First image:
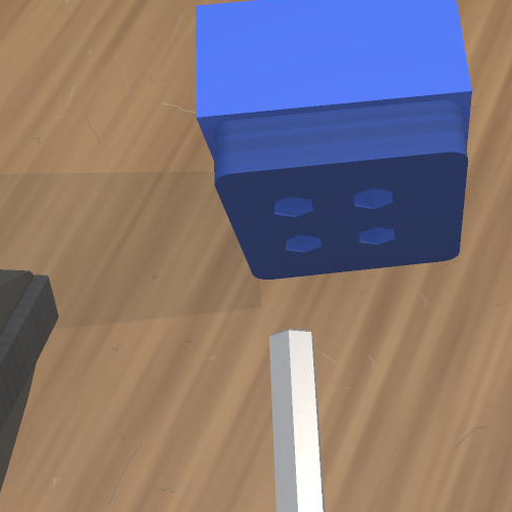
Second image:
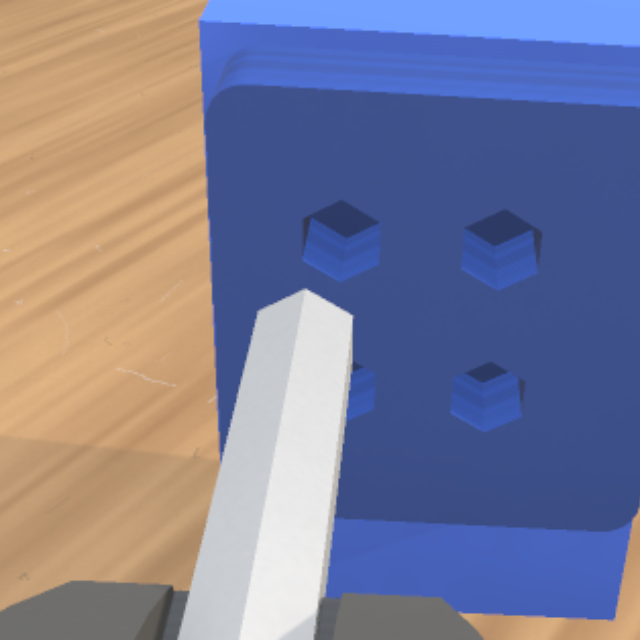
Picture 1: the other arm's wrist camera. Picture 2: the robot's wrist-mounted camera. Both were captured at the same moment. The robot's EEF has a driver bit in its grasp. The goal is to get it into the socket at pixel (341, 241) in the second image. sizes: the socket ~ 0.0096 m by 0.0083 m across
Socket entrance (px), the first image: [292, 207]
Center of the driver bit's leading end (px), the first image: [291, 335]
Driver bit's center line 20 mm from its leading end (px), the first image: [297, 440]
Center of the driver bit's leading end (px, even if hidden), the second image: [306, 334]
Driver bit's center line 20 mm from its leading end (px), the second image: [282, 470]
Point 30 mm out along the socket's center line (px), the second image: [318, 390]
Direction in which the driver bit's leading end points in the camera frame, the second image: [0.01, -0.59, 0.81]
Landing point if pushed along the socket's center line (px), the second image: [332, 188]
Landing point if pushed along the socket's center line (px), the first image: [284, 194]
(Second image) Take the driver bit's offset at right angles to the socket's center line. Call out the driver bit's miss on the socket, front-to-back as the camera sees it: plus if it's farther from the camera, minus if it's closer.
-5.7 mm
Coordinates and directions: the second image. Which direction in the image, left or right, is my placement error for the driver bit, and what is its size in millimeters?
Left, 1.8 mm
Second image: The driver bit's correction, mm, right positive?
1.8 mm
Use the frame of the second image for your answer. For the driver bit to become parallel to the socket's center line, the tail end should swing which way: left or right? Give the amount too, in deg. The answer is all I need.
0.0°
